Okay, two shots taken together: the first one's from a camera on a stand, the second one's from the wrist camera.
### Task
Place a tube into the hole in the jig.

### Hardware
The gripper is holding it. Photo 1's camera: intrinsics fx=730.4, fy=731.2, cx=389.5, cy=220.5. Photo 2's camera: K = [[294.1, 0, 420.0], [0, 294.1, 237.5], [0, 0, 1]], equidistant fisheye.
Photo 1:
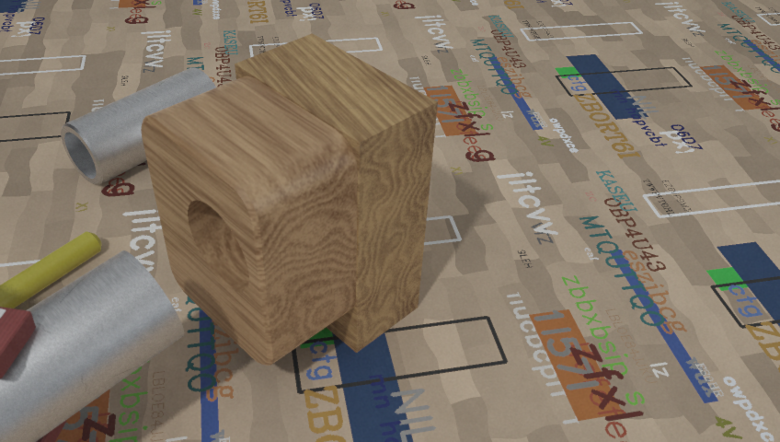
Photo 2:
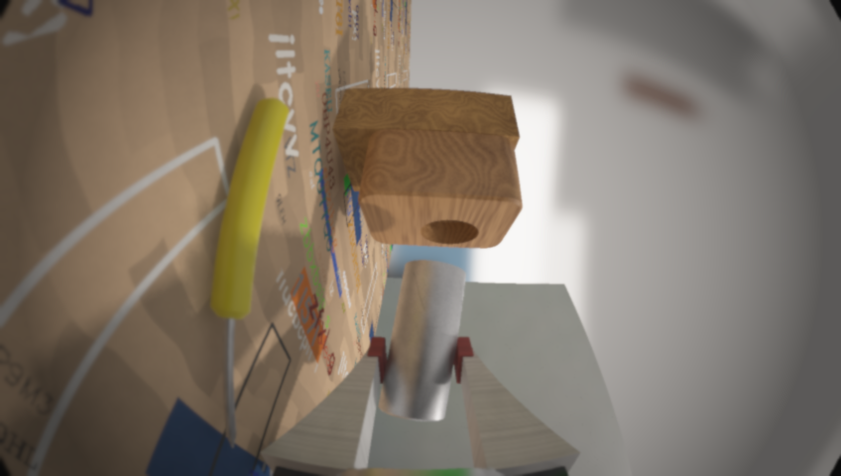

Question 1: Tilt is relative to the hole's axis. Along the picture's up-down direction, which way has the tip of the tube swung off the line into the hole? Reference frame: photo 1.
Upward
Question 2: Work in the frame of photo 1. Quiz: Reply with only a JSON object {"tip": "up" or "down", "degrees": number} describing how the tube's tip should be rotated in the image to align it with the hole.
{"tip": "down", "degrees": 5}
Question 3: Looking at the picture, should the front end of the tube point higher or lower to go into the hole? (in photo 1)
lower
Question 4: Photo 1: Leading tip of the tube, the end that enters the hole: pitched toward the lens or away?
Toward the lens
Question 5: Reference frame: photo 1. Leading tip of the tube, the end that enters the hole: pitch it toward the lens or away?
Away
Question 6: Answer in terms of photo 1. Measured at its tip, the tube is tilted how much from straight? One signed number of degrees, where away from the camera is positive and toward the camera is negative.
-5°
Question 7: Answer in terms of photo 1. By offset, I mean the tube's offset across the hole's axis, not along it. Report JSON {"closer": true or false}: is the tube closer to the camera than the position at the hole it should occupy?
{"closer": false}
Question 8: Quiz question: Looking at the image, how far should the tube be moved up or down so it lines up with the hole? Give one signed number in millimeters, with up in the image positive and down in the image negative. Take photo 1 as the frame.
+3 mm
